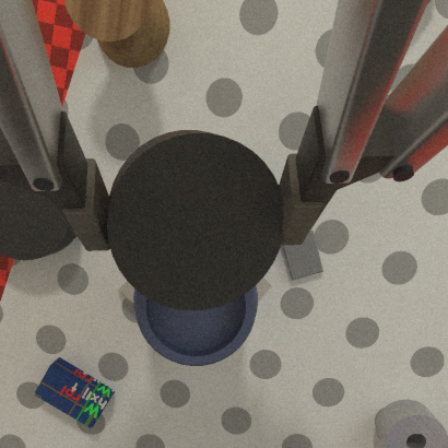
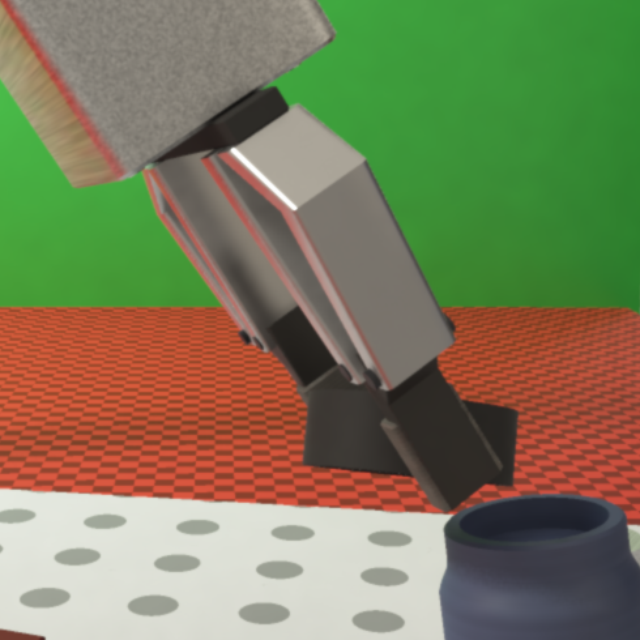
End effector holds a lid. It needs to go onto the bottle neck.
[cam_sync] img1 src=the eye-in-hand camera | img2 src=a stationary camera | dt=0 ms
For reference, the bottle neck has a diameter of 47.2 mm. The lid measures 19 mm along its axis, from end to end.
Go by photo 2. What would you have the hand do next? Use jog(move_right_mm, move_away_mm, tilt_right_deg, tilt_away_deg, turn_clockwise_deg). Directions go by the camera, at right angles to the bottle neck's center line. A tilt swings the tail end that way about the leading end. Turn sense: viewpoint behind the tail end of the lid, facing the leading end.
jog(30.9, 15.2, -11, -16, 0)
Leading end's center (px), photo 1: (189, 214)
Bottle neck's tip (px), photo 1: (196, 307)
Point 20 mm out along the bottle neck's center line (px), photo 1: (196, 317)
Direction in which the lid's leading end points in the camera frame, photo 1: [-0.20, -0.40, 0.90]
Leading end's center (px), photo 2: (406, 475)
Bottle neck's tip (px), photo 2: (533, 518)
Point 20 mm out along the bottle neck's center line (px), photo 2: (525, 443)
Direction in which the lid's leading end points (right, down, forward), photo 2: [-0.10, 0.98, -0.15]
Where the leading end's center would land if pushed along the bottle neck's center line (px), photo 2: (414, 546)
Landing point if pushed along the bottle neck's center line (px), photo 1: (190, 217)
